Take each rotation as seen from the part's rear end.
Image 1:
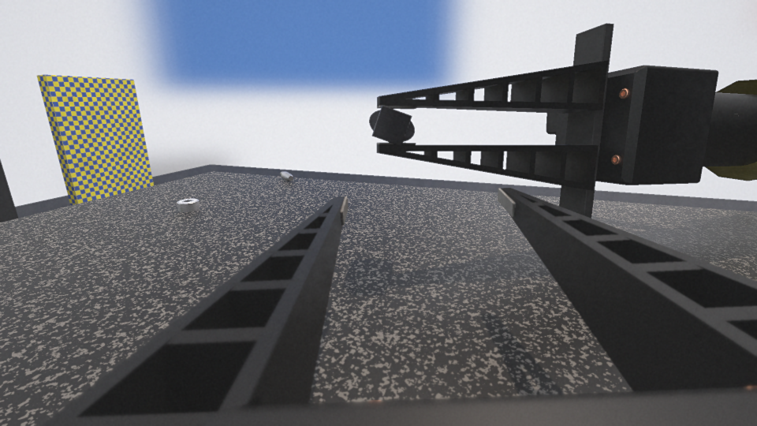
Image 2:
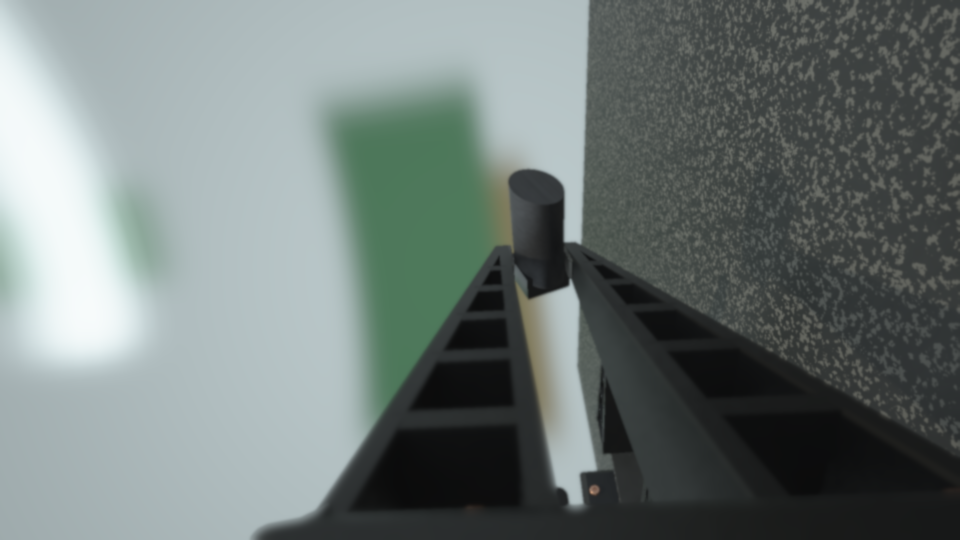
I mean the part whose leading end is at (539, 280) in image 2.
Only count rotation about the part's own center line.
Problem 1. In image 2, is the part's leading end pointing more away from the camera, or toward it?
Away
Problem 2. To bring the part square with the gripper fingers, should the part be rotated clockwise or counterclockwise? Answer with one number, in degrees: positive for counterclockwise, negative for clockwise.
-19
